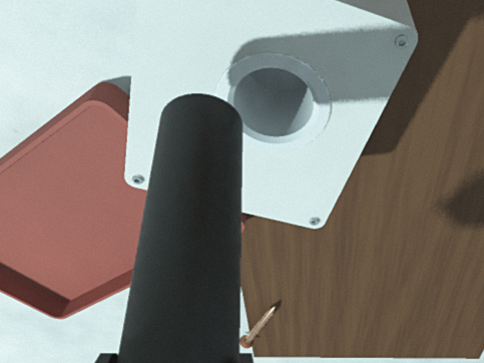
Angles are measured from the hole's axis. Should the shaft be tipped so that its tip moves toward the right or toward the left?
Its tip should move toward the right.
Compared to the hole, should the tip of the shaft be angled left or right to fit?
Right.
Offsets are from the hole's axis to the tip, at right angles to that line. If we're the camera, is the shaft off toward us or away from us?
toward us
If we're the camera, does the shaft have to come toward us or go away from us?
away from us
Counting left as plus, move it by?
-22.5 mm
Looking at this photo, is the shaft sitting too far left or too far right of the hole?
It's sitting too far left.
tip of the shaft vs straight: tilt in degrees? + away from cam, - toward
-5°
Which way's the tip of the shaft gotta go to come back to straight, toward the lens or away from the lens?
Away
